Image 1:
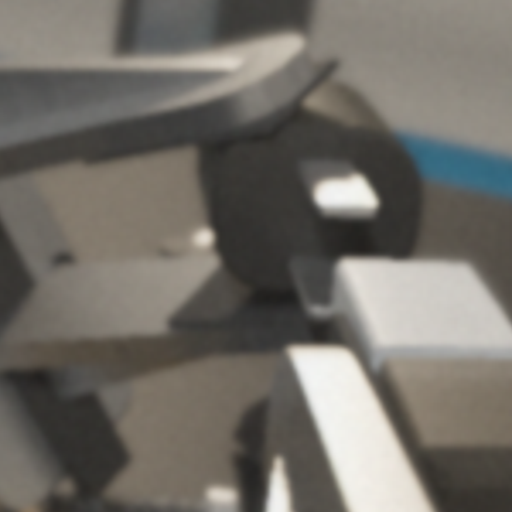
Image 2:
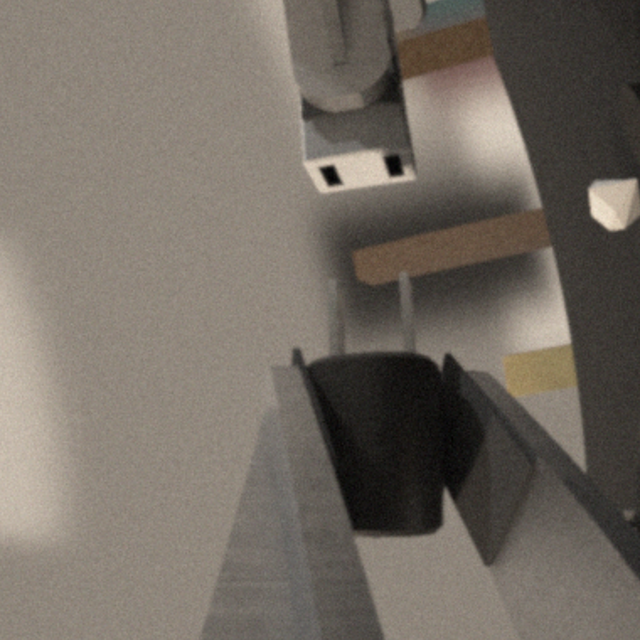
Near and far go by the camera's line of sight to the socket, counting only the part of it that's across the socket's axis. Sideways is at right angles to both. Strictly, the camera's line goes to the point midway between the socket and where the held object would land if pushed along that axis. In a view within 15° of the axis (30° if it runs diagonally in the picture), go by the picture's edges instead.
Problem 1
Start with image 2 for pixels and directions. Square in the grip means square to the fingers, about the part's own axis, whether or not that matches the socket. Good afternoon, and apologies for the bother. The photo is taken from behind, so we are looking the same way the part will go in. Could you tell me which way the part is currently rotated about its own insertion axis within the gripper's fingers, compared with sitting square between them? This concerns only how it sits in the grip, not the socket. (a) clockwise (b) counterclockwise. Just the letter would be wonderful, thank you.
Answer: b

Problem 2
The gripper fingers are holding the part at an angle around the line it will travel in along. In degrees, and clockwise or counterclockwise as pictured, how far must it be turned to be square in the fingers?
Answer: 27 degrees, clockwise
